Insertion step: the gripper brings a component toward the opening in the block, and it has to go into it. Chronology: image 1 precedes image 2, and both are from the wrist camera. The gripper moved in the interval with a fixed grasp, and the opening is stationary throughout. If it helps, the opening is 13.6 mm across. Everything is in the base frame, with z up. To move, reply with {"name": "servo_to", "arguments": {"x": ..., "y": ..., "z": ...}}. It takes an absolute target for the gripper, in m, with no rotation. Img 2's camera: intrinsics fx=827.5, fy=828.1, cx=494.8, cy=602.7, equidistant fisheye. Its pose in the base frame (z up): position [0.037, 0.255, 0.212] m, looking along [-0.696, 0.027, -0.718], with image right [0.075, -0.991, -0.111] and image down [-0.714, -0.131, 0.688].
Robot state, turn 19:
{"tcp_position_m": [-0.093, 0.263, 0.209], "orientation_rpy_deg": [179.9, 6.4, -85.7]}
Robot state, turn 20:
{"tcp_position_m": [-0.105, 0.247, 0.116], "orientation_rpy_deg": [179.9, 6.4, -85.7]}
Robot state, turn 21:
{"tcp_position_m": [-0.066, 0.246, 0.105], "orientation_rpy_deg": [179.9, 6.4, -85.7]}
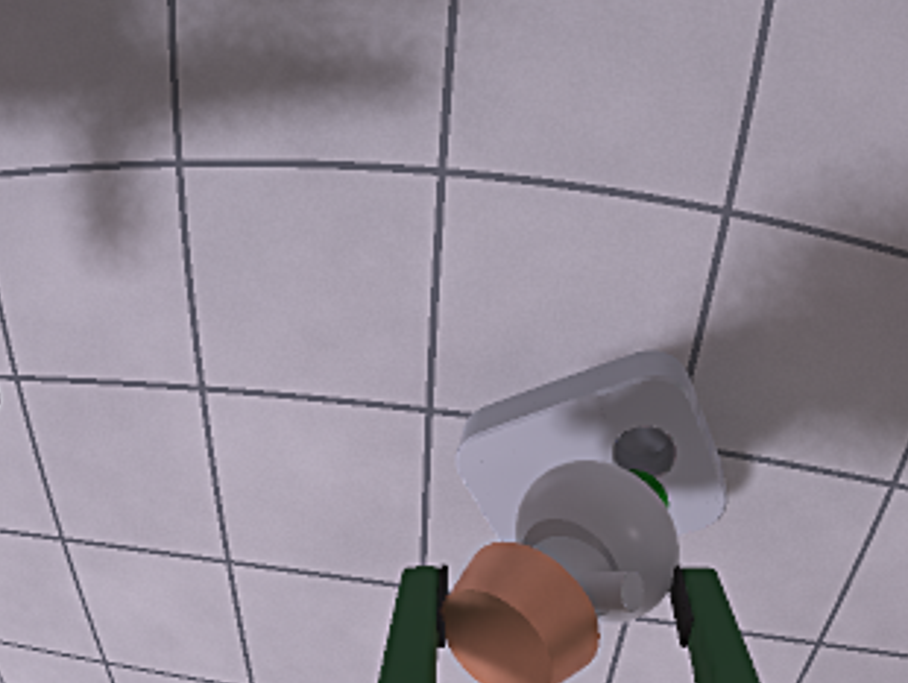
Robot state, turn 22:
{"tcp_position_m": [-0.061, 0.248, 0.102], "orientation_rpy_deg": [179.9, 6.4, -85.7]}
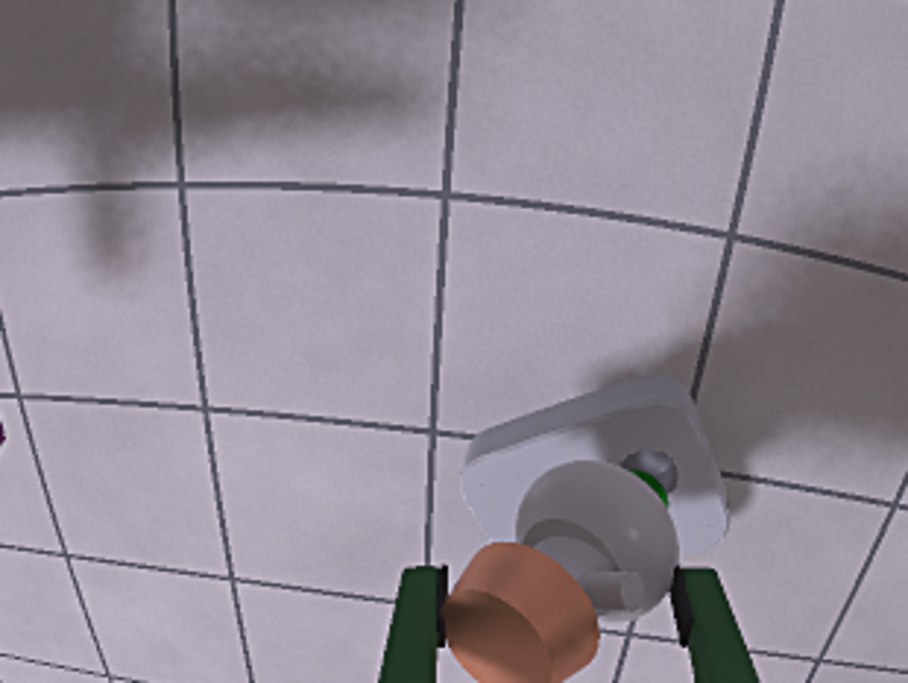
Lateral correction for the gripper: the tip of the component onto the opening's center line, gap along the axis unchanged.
{"name": "servo_to", "arguments": {"x": -0.066, "y": 0.245, "z": 0.102}}
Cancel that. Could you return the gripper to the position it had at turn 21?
{"name": "servo_to", "arguments": {"x": -0.066, "y": 0.246, "z": 0.105}}
